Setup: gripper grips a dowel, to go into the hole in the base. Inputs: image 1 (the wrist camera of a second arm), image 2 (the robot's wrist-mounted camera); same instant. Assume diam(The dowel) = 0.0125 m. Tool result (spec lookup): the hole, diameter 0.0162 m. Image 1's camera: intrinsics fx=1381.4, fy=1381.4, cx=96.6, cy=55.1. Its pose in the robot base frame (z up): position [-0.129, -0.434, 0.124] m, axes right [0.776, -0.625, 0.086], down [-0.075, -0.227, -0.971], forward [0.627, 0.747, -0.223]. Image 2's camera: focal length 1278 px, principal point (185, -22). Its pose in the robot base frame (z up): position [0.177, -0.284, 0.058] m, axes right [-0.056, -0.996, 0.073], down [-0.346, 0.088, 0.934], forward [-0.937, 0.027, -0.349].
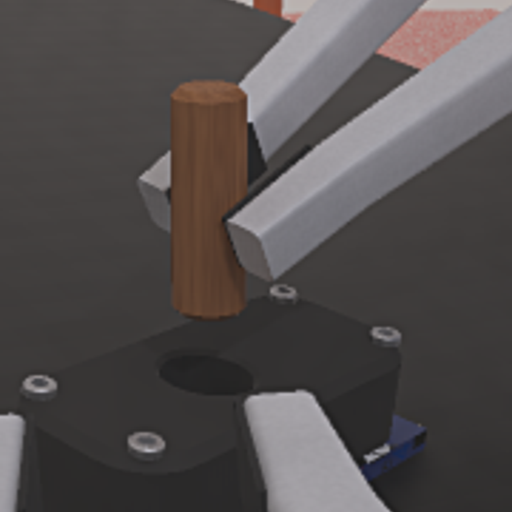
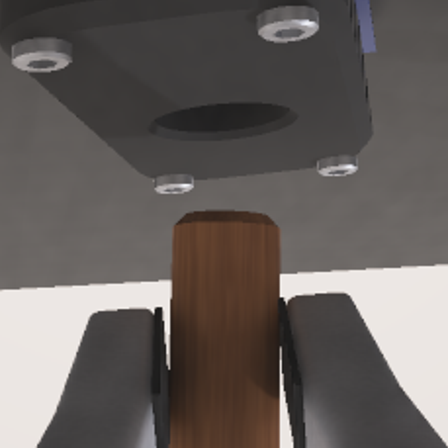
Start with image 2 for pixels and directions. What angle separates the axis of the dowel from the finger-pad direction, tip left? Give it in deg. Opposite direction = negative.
-6

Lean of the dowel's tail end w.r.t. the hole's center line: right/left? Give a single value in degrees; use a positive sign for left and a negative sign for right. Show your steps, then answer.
Tip at (226, 215)
20 mm back along its center line: (223, 395)
If it were straight, that would be at (241, 395)
The difference has a component of 18.0 px left
At about 8.95 px/mm, that's 18.0 / 8.95 = 2.0 mm
Its tail end leans asin(2.0 / 20) = 6° that way, so its tip points right
=> +6

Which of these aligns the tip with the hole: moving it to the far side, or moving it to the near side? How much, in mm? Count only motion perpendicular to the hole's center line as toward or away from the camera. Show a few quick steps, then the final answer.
Image 2: tip at (226, 215), hole at (222, 122)
Image 1: tip at (208, 311), hole at (207, 371)
Let g be the gap along the axis, d the offset away from image 2's camera, and s the offset to the right in image 2
s ≈ -0.5 mm
In image 2 it looks 10.8 mm out along the axis: 0.97 g + 0.24 d = 10.8
In image 1 it looks -0.9 mm across the axis (right is positive): -0.7 d + 0.71 s = -0.9
Solving: g = 10.9 mm, d = 0.8 mm
=> 0.8 mm to the near side

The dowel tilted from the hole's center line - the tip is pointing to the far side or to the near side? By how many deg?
3 degrees to the near side

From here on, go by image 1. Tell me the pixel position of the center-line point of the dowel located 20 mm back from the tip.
(208, 196)

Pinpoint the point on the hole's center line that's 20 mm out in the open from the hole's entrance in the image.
(220, 260)

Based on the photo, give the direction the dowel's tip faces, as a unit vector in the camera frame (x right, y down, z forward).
[0.02, 0.98, 0.18]

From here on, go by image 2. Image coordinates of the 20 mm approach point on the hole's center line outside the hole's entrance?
(237, 294)

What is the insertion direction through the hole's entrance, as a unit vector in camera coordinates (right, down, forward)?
[-0.07, -0.93, 0.35]

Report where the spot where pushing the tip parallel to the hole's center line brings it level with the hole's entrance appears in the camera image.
(219, 124)

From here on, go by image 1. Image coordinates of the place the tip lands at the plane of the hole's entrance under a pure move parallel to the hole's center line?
(202, 371)
